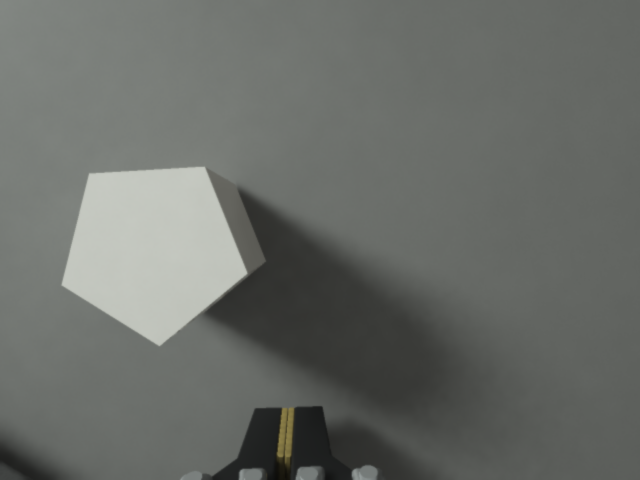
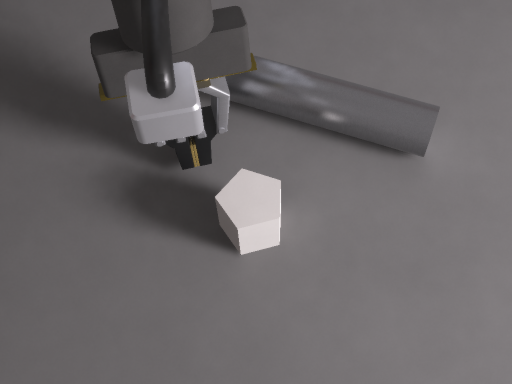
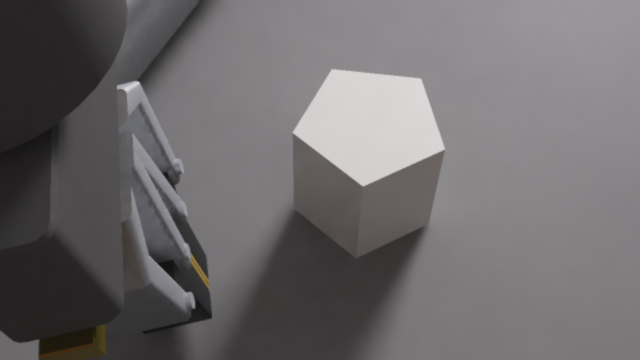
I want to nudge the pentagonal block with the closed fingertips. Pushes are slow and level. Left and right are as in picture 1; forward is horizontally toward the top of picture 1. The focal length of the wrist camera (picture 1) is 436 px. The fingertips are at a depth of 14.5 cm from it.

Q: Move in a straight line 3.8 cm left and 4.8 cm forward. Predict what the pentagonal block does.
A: It slides, and turns clockwise by about 35° (seen from above).

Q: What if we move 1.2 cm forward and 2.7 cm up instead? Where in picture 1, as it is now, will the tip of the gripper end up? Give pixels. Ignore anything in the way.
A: (284, 441)

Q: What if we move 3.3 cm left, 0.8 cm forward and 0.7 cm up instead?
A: (184, 422)
